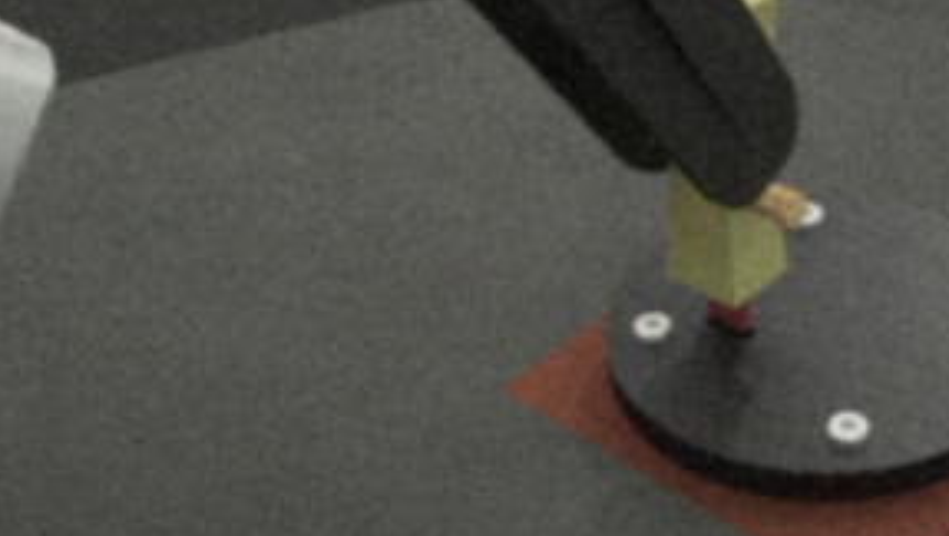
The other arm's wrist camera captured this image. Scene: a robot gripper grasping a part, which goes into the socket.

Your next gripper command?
It's lined up and straight, so guide it straight in.
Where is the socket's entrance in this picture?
[729, 324]
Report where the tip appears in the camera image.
[729, 319]
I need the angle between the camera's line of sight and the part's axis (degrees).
52.1 deg
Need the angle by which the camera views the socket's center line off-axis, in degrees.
51.9 deg
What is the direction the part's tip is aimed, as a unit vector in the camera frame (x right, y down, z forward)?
[0.13, 0.79, 0.60]
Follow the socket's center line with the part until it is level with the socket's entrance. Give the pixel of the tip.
[729, 324]
